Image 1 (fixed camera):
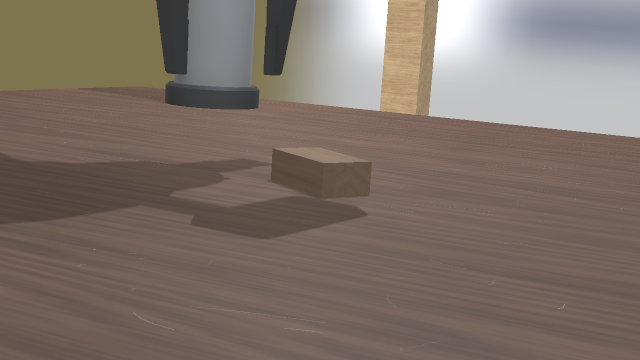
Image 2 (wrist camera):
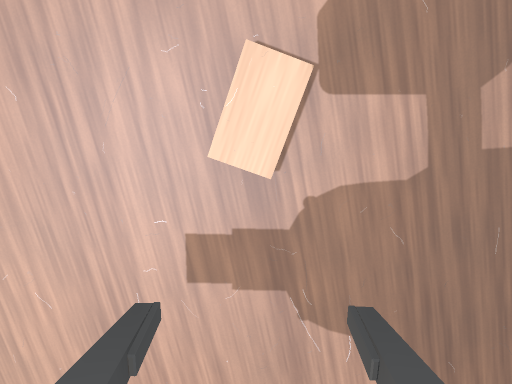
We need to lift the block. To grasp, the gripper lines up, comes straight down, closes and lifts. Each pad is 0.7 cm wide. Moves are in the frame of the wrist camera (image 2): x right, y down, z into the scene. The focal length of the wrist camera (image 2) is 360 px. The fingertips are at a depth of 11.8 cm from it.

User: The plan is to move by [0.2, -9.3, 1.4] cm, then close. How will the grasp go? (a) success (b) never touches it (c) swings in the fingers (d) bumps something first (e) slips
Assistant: e

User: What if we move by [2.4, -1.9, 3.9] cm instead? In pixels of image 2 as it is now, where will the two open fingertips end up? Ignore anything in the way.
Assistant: [240, 237] and [380, 239]

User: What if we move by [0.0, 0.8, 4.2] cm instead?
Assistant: [185, 298] and [323, 301]

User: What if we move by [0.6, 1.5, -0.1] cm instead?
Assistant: [179, 358] and [366, 361]

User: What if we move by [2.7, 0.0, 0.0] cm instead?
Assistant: [244, 310] and [430, 313]

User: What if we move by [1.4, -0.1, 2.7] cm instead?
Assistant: [213, 284] and [364, 287]

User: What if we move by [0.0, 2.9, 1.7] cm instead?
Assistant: [172, 372] and [335, 375]
